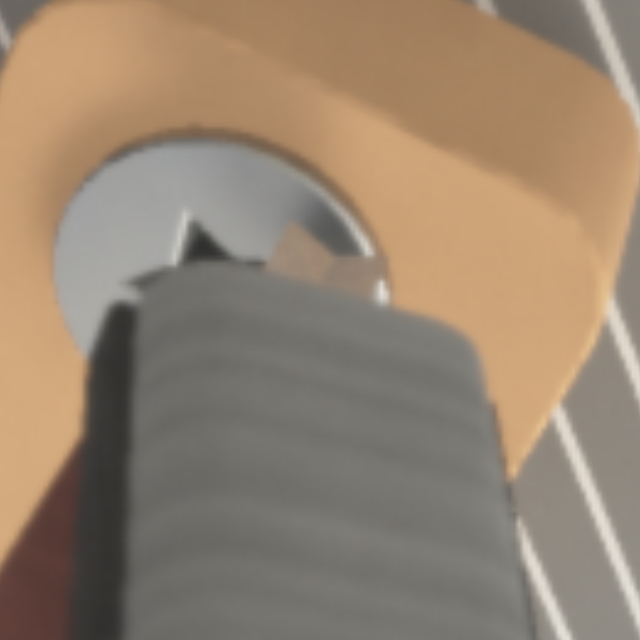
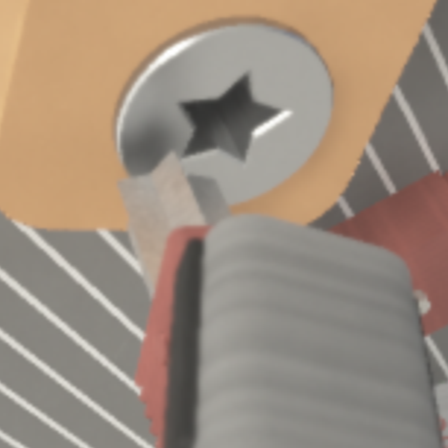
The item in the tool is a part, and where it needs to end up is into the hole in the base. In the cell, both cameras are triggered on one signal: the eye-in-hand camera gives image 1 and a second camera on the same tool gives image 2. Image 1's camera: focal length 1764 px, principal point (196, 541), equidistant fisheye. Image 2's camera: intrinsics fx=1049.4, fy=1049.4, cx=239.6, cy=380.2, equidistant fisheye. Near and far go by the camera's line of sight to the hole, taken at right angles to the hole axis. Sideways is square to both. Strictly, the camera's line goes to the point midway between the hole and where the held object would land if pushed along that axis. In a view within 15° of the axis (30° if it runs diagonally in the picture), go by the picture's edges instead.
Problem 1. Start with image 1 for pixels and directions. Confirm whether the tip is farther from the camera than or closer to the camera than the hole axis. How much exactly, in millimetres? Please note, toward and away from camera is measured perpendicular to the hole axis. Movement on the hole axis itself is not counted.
9.1 mm closer
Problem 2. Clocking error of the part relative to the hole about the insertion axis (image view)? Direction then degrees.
CCW 6 deg
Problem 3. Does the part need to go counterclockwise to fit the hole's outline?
No
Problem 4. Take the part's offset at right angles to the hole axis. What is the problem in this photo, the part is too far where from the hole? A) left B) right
B
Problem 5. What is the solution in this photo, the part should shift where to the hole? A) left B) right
A
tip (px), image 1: (322, 293)
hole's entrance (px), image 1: (214, 300)
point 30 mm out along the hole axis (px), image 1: (85, 507)
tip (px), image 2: (162, 191)
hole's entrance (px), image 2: (228, 123)
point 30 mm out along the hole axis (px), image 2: (310, 280)
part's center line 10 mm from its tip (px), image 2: (183, 242)
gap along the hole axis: 4.4 mm
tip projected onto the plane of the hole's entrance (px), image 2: (154, 170)
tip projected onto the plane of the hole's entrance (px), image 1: (336, 267)
